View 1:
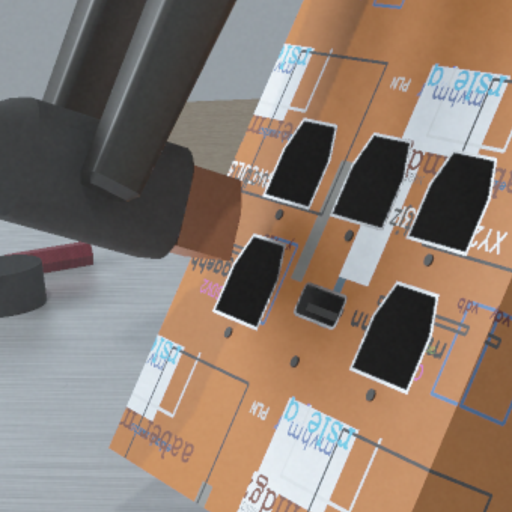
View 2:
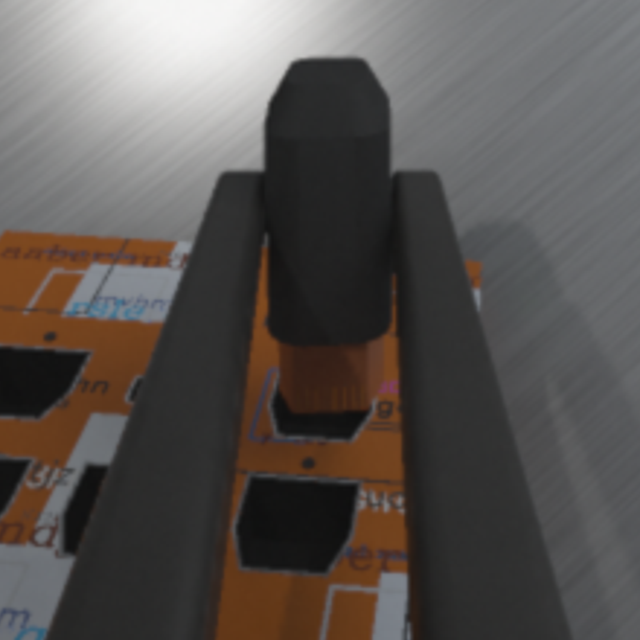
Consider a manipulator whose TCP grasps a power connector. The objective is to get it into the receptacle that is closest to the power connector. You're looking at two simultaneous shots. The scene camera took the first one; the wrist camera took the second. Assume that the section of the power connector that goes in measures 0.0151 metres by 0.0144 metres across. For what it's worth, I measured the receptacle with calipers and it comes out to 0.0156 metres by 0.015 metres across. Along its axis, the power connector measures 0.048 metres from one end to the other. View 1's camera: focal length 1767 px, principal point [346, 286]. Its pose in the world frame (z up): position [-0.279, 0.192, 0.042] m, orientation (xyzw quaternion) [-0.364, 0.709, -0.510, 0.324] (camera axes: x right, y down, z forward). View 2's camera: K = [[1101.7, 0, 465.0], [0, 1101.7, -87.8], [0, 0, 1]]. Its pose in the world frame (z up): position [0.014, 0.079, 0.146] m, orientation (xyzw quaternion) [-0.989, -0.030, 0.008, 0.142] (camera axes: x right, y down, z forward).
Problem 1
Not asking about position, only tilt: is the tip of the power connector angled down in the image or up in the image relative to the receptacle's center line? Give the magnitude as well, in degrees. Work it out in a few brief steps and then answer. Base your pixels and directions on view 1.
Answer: Tip at [216, 219]
30 mm back along its center line: [69, 175]
If it were straight, that would be at [74, 152]
The difference has a component of 22.9 px down in the image
At about 6.0 px/mm, that's 22.9 / 6.0 = 3.8 mm
Its tail end leans asin(3.8 / 30) = 7° that way, so its tip points up in the image
Final answer: Up, 7 deg
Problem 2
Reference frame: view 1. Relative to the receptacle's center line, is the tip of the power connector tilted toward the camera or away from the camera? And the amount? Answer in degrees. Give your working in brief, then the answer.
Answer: If it were straight, the power connector would be seen about 61° from end-on
It's seen about 58° from end-on
Its tail end leans 61 - 58 = 3° toward the camera, so its tip points away from the camera
Final answer: Away, 3 deg
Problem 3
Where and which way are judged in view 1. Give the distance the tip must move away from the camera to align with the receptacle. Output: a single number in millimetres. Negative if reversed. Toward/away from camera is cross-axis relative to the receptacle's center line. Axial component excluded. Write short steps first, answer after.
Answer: View 1: tip at [216, 219], receptacle at [252, 279]
View 2: tip at [331, 382], receptacle at [322, 402]
Let g be the gap along the axis, d the offset away from view 1's camera, and s the offset downward in view 1
s ≈ -7.1 mm
In view 1 it looks 10.0 mm out along the axis: 0.86 g + 0.51 d + 0.01 s = 10.0
In view 2 it looks 1.3 mm across the axis (right is positive): 0.98 d + 0.2 s = 1.3
Solving: g = 10.1 mm, d = 2.8 mm
Final answer: -2.8
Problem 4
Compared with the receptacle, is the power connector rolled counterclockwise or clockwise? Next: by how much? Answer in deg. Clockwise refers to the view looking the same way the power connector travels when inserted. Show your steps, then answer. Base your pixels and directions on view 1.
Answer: Across its tip, its midline runs from [207, 259] to [226, 179]
Matched to the receptacle, that would run from [204, 258] to [228, 180]
So it's rolled about 8° counterclockwise
Final answer: Counterclockwise, 8 deg
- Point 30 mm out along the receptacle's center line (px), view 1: [112, 216]
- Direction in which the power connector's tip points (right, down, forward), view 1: [0.78, 0.22, 0.59]
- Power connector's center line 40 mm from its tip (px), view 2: [328, 123]
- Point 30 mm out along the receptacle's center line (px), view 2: [324, 235]
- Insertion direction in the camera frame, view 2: [-0.05, 0.95, 0.30]
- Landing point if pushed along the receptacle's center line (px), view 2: [331, 437]
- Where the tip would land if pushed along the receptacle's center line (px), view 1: [261, 240]
